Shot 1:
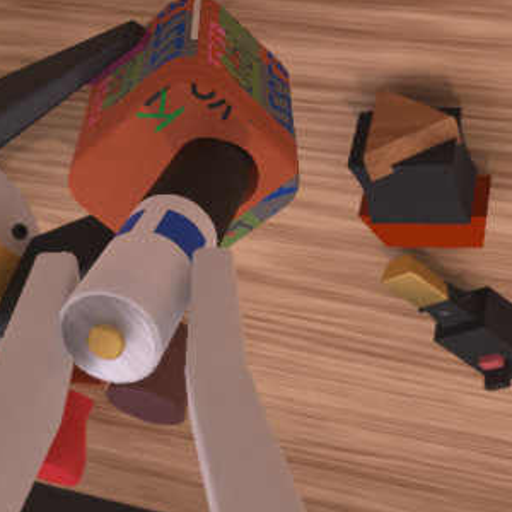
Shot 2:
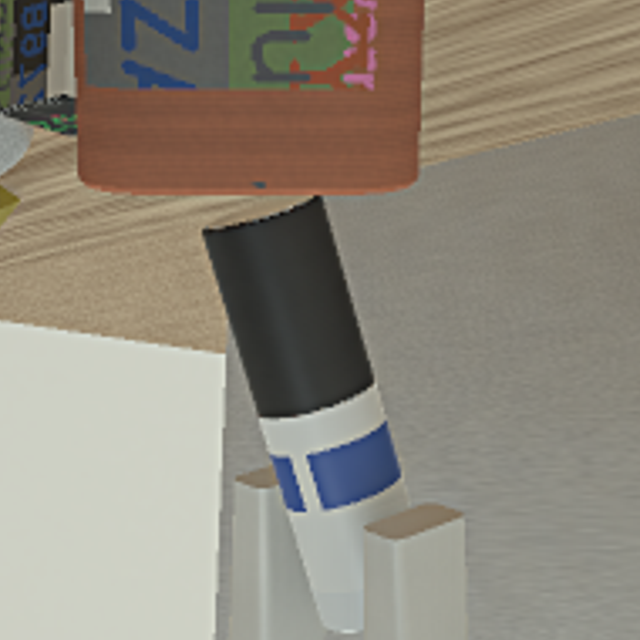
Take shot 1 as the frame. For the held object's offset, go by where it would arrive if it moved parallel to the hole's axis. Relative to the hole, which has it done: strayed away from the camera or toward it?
toward
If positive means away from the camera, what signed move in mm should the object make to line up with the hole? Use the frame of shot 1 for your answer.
+5.2 mm
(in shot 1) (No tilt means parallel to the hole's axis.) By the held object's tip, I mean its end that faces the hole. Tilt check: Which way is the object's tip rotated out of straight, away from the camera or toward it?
The tip is rotated 10° away from the camera.
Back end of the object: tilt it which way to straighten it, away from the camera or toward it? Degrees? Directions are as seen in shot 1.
Away from the camera, 10°
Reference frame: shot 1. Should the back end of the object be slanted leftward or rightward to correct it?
It should be slanted rightward.
